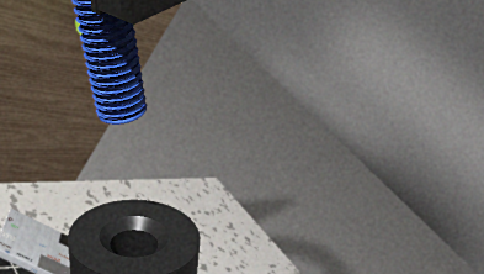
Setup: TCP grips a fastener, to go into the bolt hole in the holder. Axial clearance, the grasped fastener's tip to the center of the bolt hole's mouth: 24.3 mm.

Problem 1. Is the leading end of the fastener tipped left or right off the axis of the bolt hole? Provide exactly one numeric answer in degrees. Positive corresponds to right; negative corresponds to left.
+9
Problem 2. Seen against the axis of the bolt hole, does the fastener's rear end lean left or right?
left
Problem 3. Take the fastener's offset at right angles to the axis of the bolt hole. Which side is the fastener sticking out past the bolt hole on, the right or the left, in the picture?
left
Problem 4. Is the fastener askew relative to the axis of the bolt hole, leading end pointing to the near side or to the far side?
far side
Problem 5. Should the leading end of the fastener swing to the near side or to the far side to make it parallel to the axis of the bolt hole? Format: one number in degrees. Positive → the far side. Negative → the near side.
-3
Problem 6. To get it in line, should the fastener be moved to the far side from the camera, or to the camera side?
To the far side from the camera, 0.8 mm.
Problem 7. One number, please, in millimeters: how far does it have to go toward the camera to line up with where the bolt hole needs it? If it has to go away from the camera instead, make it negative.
-0.8 mm
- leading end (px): (122, 112)
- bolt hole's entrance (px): (133, 235)
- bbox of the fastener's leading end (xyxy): [98, 100, 146, 125]
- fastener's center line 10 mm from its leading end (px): (110, 50)
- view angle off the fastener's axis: 62°
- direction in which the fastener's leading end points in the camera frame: [0.15, 0.73, 0.66]
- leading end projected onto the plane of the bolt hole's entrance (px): (123, 238)
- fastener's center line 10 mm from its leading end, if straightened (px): (121, 47)
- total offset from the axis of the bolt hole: 2.0 mm
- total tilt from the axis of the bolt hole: 10°
